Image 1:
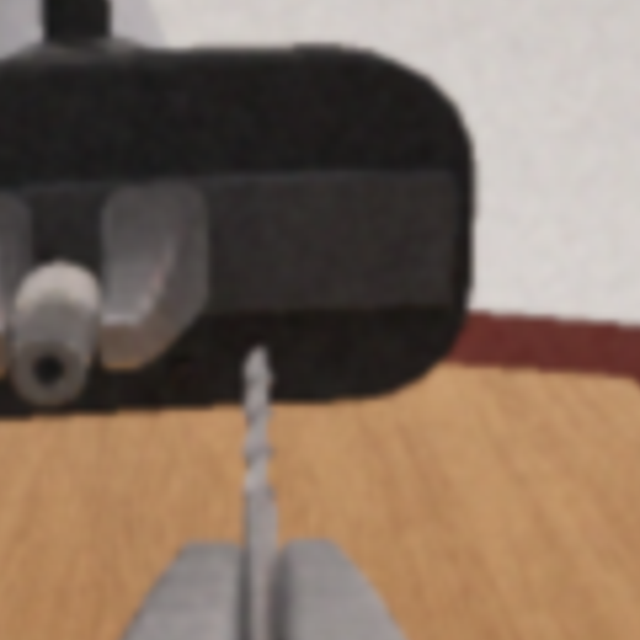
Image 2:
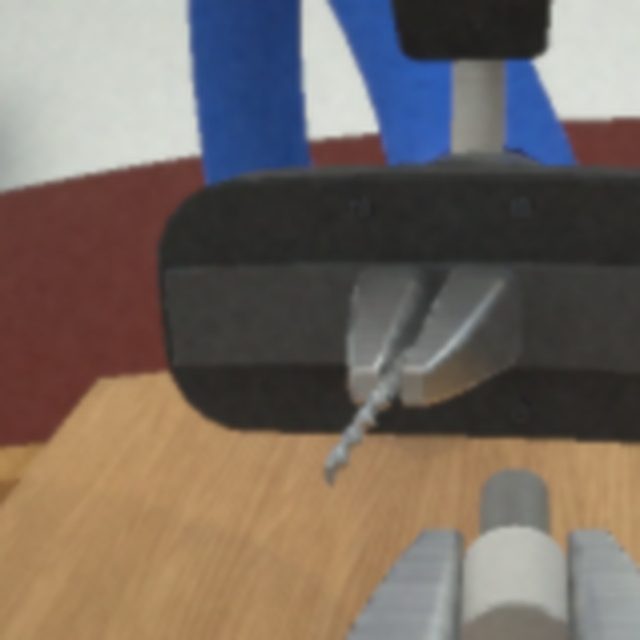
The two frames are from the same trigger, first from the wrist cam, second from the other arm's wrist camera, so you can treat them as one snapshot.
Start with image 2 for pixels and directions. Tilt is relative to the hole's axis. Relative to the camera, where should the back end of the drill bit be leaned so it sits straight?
Toward the camera
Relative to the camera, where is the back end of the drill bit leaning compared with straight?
Away from the camera
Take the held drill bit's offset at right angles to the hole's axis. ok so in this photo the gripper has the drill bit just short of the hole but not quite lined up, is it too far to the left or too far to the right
too far to the left
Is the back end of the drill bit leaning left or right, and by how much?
Right, 6°
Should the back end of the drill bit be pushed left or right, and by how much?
Left, 6°
